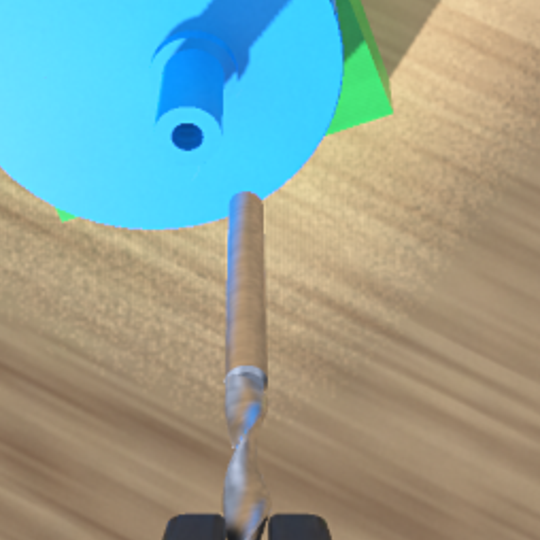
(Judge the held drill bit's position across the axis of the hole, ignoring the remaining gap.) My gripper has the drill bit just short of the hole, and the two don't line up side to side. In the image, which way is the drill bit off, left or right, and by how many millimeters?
Right, 8.1 mm
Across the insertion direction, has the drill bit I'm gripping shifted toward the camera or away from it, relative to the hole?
It has shifted toward the camera.
